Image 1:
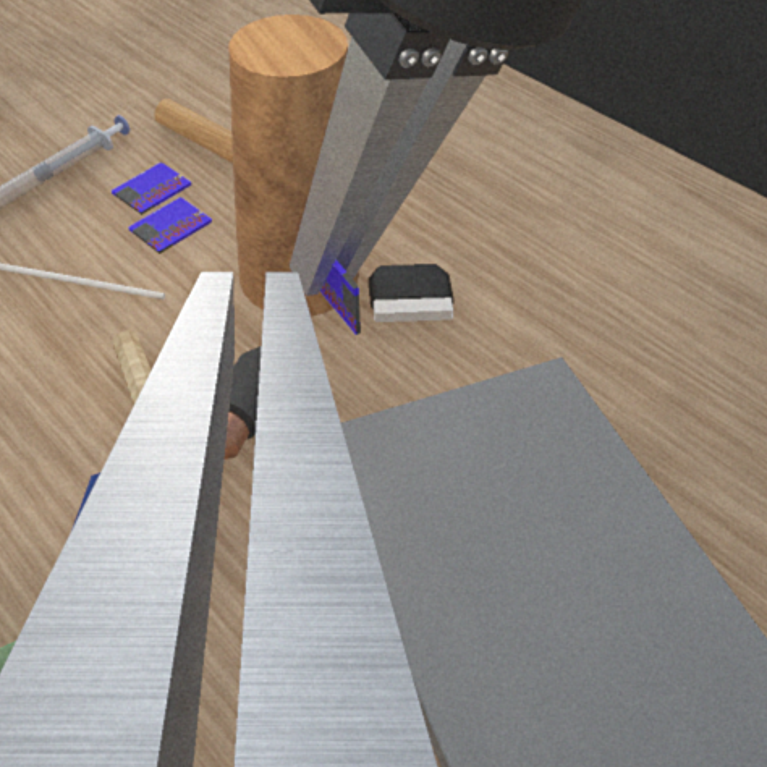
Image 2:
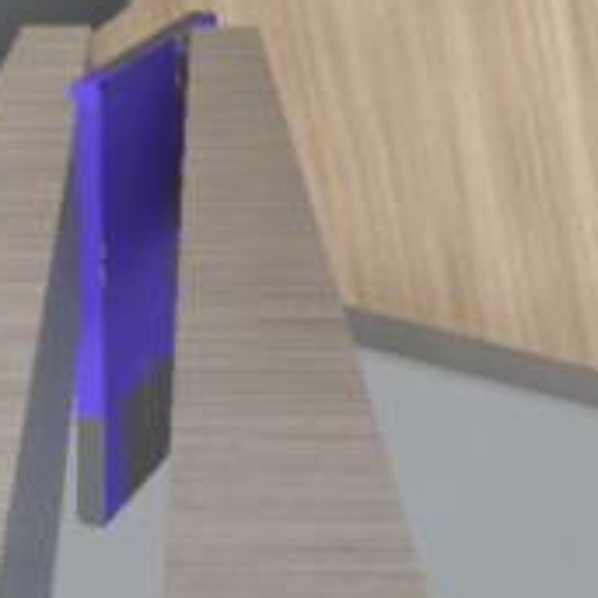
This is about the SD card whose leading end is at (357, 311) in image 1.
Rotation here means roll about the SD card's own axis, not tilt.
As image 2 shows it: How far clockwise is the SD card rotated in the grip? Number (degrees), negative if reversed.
+18.8
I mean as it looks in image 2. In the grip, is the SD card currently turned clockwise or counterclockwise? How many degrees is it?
18.8 degrees clockwise
